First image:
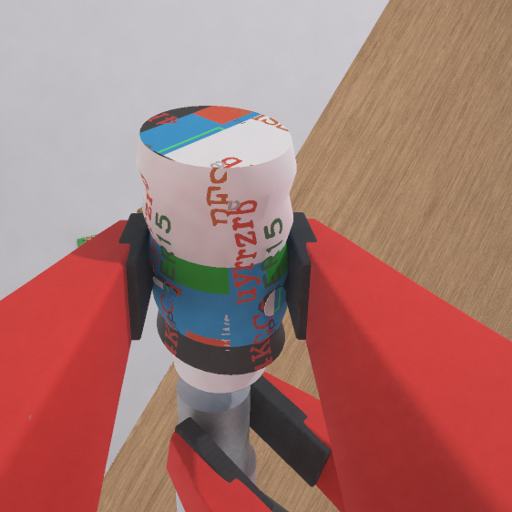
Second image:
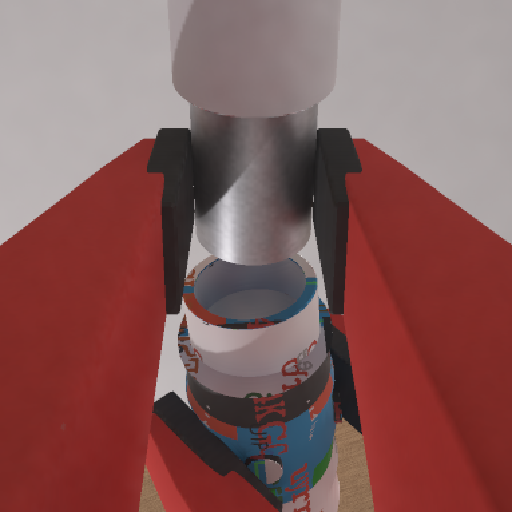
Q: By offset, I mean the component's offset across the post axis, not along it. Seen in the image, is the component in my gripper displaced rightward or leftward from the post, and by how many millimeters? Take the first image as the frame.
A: Rightward, 2 mm

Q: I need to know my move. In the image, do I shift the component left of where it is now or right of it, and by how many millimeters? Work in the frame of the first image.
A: Left of it, 2 mm

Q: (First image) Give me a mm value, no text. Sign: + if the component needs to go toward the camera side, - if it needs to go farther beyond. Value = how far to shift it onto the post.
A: -1

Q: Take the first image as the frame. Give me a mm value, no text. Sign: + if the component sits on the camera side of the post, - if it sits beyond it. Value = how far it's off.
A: 1

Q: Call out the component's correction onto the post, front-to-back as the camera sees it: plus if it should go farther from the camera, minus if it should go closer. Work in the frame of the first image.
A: +1 mm

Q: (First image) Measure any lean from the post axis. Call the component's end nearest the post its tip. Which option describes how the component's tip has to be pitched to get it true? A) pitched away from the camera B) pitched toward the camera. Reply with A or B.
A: B

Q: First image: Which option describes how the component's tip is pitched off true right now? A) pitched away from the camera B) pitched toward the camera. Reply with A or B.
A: A
